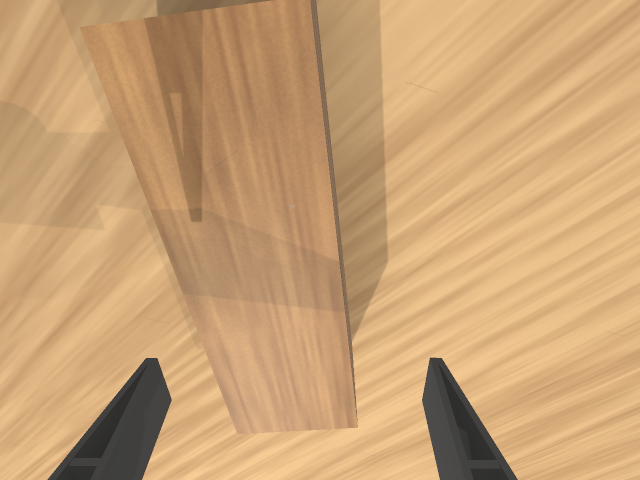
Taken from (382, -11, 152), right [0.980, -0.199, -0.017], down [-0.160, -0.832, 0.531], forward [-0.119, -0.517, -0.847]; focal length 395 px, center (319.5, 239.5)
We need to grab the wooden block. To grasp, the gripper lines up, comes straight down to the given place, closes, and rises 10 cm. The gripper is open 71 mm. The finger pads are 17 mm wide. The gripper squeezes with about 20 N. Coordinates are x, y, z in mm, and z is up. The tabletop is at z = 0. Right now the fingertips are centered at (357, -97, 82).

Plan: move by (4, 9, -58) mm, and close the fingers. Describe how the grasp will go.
A finger hits the wooden block on the way in.
